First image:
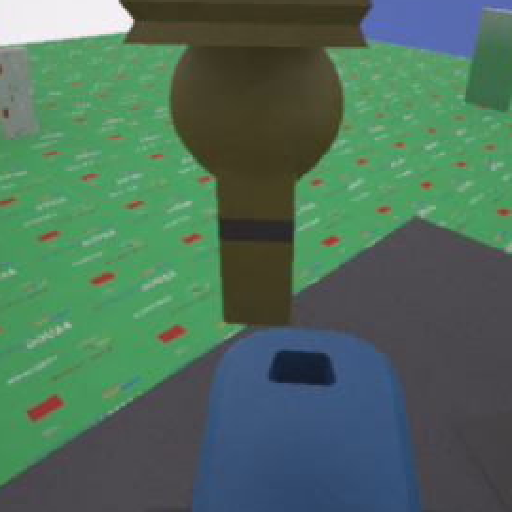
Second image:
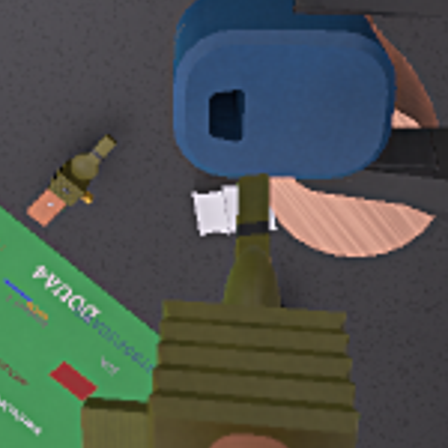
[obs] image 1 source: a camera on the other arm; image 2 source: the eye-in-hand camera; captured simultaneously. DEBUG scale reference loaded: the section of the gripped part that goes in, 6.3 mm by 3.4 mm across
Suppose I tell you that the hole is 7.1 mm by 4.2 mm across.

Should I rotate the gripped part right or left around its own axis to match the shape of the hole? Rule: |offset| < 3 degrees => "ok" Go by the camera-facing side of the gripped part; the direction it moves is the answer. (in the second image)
ok

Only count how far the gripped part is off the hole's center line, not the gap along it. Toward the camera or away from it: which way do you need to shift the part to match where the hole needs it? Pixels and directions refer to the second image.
Toward

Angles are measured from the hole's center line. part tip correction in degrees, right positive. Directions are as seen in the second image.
-5

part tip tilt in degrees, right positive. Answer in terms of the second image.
5

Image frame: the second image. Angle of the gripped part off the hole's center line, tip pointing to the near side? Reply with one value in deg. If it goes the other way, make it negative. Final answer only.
1
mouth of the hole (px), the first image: (302, 367)
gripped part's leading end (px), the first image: (258, 313)
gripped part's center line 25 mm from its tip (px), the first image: (255, 44)
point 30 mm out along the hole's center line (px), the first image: (321, 112)
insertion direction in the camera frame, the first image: [-0.03, 0.85, 0.52]
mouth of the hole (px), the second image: (226, 115)
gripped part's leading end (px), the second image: (252, 195)
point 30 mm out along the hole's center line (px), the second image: (244, 271)
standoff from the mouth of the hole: 10.4 mm
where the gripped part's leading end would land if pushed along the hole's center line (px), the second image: (246, 149)
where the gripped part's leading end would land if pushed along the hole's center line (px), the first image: (257, 385)
